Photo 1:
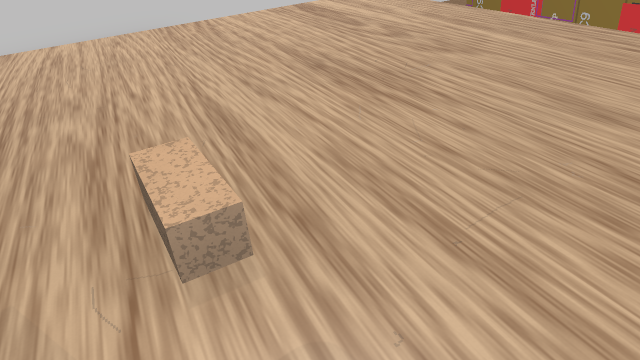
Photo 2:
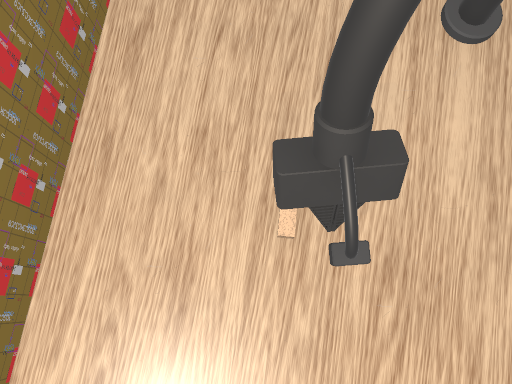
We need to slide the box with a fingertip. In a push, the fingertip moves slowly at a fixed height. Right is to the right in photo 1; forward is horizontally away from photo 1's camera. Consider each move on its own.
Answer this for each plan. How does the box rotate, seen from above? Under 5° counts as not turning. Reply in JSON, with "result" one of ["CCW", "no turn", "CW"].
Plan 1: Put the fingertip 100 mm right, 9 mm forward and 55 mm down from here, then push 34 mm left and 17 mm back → {"result": "CW"}
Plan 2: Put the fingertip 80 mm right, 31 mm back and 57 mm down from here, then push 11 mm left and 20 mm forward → {"result": "no turn"}
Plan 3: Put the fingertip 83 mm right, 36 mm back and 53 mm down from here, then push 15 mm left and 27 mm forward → {"result": "no turn"}
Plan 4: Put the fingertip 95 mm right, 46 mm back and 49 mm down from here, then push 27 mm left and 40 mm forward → {"result": "no turn"}
